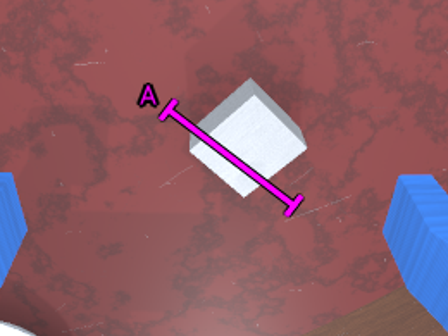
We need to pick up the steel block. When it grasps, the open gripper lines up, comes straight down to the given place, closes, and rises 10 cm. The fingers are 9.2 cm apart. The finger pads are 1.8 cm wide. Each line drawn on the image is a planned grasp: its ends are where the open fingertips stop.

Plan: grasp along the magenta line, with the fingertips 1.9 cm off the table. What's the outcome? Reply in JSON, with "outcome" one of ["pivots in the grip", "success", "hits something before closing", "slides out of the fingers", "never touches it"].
{"outcome": "success"}
